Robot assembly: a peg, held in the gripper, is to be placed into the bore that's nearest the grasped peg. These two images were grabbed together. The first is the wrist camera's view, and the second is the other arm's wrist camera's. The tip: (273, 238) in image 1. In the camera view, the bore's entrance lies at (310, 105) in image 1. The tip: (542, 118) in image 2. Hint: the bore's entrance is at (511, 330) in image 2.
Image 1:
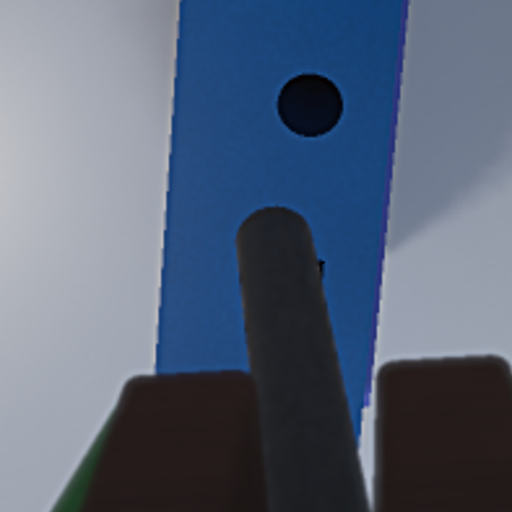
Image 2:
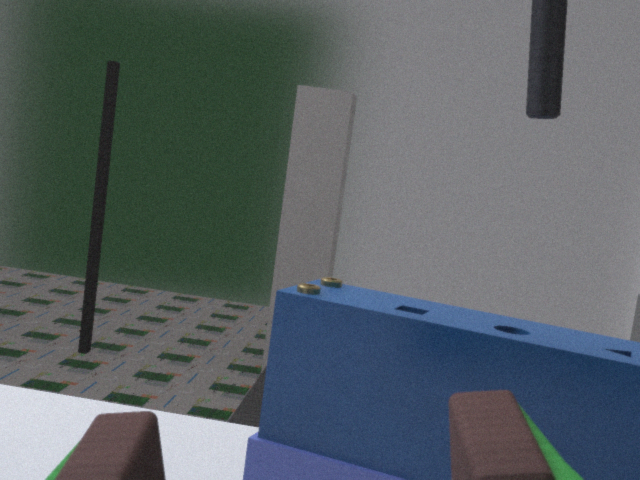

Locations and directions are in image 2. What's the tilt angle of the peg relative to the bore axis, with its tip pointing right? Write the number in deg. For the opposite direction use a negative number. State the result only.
5.7
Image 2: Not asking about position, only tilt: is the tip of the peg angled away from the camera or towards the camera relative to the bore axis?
Away
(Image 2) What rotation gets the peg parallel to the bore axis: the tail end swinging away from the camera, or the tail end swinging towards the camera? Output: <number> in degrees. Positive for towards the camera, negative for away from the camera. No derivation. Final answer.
-7.7
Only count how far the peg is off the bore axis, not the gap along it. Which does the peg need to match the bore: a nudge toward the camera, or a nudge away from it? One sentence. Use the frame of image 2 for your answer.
It needs a nudge toward the camera.
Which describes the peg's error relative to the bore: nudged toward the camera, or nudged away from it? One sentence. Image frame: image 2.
It's nudged away from the camera.
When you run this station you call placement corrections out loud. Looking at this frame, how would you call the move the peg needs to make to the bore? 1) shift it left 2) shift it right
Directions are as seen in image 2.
2
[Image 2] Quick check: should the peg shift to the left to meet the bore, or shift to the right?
It should shift to the right.
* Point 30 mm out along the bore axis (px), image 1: (294, 181)
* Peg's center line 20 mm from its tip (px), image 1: (290, 343)
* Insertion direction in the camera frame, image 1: [0.03, -0.21, 0.98]
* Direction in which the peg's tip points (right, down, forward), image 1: [-0.11, -0.30, 0.95]
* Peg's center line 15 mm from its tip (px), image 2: (547, 43)
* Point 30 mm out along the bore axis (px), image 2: (534, 189)
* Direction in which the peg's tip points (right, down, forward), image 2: [0.00, 0.98, 0.21]
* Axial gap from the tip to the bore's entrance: 44.8 mm
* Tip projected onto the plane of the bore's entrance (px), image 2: (508, 328)
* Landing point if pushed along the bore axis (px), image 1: (301, 111)
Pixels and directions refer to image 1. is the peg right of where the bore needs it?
no
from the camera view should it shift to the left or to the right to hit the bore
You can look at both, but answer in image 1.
to the right
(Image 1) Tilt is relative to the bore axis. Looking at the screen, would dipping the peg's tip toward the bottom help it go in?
Yes
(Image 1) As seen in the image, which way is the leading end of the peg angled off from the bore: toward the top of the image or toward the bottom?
top
